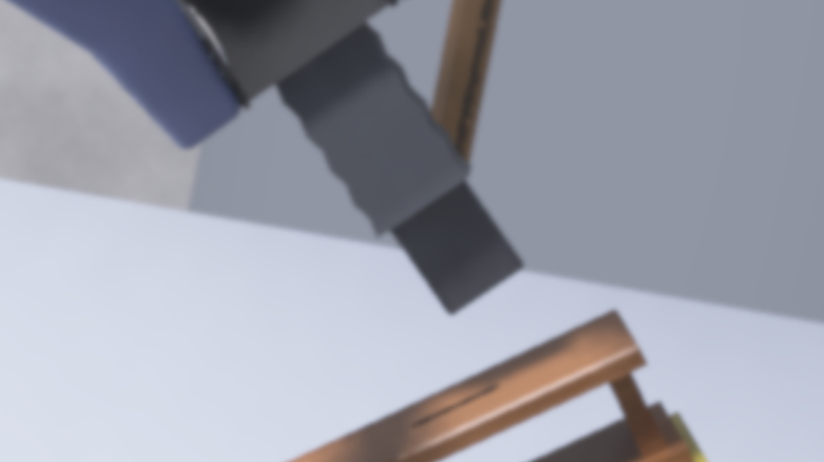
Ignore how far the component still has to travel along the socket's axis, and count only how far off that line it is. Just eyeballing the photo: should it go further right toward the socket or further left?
It should go further left.

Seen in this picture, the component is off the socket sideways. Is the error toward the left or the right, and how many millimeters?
Toward the right, 9 mm

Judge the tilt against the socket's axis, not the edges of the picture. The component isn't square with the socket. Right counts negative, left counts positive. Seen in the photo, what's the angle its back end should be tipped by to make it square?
-9°

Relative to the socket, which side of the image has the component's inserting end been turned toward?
Right
